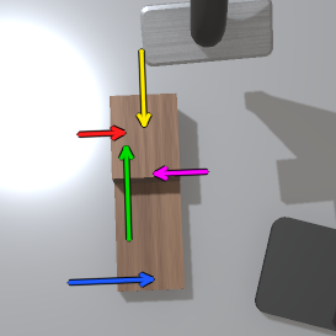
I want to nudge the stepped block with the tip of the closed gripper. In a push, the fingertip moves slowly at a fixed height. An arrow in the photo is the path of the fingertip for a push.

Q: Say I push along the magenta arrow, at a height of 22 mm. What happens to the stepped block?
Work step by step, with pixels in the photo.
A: The push goes from (206, 171) to (155, 173).
In the photo, it goes mostly left.
The center of mass is at (146, 175).
The push's line passes through the center of mass.
Pushing left, through the center of mass, slides it with almost no turn.
Answer: It slides along with almost no turn.
